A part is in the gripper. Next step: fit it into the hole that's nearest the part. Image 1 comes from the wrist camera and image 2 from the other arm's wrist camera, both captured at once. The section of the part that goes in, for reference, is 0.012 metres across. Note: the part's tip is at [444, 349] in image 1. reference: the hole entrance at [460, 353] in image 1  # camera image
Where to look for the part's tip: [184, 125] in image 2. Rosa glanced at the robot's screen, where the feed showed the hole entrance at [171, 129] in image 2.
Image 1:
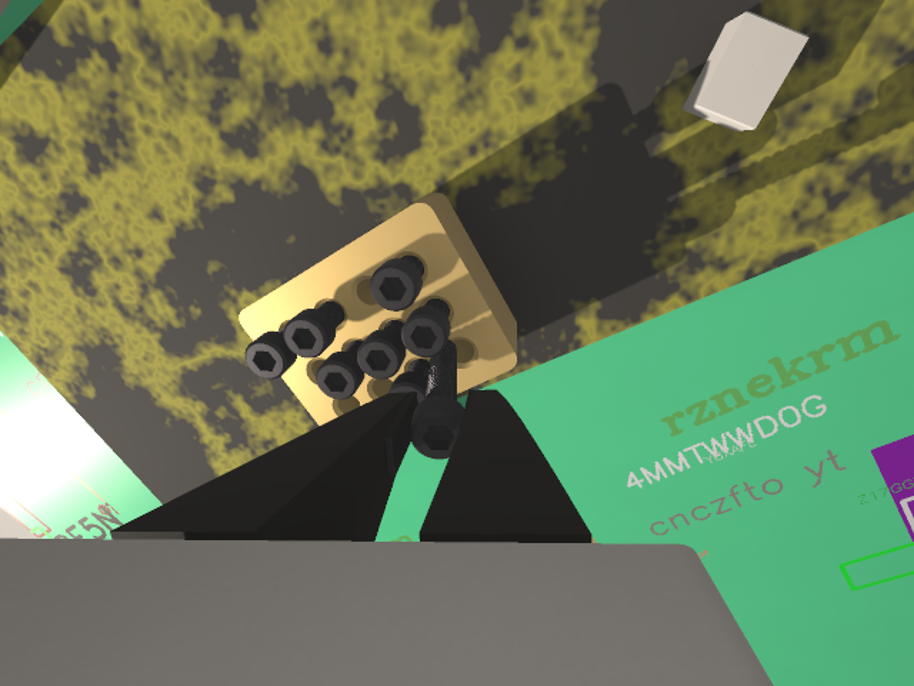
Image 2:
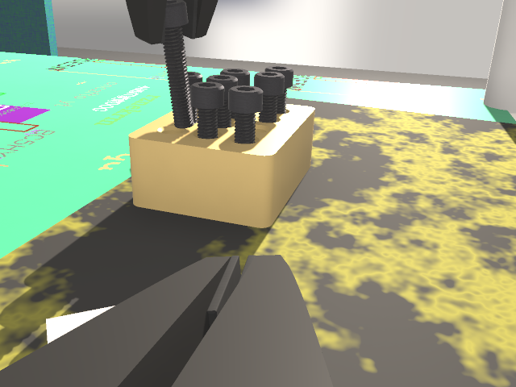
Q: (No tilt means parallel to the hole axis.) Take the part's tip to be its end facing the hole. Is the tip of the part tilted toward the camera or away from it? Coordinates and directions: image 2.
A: away

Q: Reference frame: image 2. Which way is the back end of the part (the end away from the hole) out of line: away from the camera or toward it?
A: Toward it

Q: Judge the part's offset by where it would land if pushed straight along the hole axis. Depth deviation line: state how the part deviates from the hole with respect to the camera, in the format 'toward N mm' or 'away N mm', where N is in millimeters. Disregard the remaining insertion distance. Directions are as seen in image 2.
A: away 2.2 mm

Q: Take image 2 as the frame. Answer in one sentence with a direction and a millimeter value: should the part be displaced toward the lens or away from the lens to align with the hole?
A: It should be displaced 2.2 mm toward the lens.

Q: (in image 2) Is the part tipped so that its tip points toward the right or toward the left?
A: Its tip points toward the right.

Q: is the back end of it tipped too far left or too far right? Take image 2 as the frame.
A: left

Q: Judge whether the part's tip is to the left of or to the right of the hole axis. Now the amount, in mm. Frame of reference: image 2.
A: Right, 7.3 mm
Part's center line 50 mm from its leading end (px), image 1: [440, 407]
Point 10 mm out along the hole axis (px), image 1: [457, 362]
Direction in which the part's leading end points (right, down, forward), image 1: [0.00, -0.40, 0.92]
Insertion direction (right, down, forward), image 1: [0.13, -0.40, 0.91]
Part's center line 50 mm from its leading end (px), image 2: [172, 37]
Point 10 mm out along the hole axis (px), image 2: [171, 112]
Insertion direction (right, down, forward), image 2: [-0.03, 0.91, 0.41]
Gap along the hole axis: 2.1 mm
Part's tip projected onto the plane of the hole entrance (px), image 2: [184, 128]
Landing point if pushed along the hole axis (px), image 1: [444, 347]
